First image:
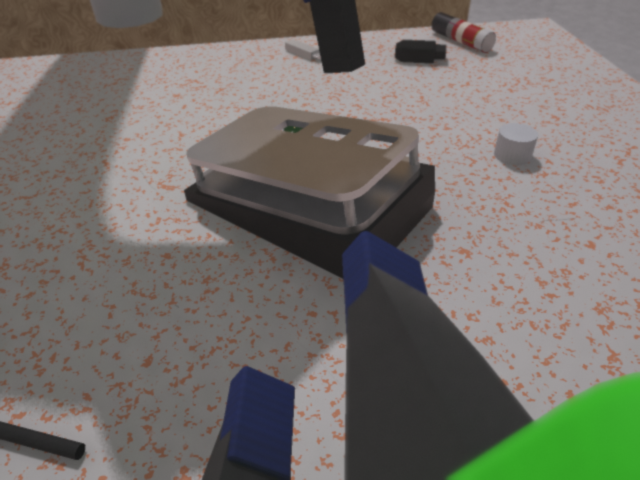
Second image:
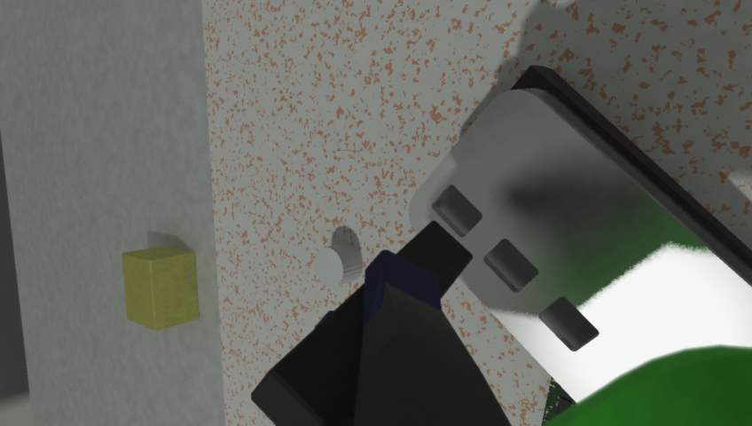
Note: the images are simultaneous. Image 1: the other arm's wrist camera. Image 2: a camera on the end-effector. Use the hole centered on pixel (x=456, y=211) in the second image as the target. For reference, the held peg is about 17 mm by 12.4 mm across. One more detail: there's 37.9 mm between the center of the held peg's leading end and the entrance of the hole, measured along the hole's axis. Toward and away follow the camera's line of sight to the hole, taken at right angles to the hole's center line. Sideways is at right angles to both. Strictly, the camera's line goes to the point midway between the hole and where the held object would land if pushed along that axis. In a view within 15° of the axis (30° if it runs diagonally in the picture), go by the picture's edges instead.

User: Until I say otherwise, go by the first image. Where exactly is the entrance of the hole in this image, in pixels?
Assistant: (377, 140)
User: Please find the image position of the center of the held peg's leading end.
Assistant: (344, 69)
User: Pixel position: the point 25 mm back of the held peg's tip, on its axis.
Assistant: (334, 12)
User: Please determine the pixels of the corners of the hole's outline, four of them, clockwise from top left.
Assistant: (355, 143), (369, 132), (400, 137), (386, 149)
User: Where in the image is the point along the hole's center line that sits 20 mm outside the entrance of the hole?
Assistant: (374, 103)
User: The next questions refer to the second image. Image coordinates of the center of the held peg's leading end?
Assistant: (443, 249)
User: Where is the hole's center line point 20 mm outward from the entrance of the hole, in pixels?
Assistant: (433, 223)
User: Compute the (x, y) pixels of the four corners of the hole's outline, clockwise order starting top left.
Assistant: (450, 182), (484, 216), (462, 239), (430, 206)
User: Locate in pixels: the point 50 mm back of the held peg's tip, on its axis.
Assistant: (362, 336)
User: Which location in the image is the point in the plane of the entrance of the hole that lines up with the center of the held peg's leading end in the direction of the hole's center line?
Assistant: (485, 220)
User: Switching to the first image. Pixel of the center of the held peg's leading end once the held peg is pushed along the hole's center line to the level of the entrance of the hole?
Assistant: (353, 142)
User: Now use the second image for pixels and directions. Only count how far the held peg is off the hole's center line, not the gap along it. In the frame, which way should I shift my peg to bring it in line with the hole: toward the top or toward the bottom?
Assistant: top
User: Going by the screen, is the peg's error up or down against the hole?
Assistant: The error is down on the screen.
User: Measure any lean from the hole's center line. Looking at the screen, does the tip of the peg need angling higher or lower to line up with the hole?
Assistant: Lower
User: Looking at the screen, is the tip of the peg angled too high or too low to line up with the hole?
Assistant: Too high
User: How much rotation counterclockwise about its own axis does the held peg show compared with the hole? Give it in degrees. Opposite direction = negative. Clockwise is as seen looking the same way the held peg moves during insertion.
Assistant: 0
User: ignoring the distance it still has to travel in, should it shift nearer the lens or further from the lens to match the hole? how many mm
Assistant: further from the lens, 8 mm
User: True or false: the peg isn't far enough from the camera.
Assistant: True
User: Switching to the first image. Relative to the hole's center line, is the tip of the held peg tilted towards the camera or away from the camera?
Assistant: Towards
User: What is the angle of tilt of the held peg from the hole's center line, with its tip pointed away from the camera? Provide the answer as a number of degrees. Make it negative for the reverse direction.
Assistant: -7
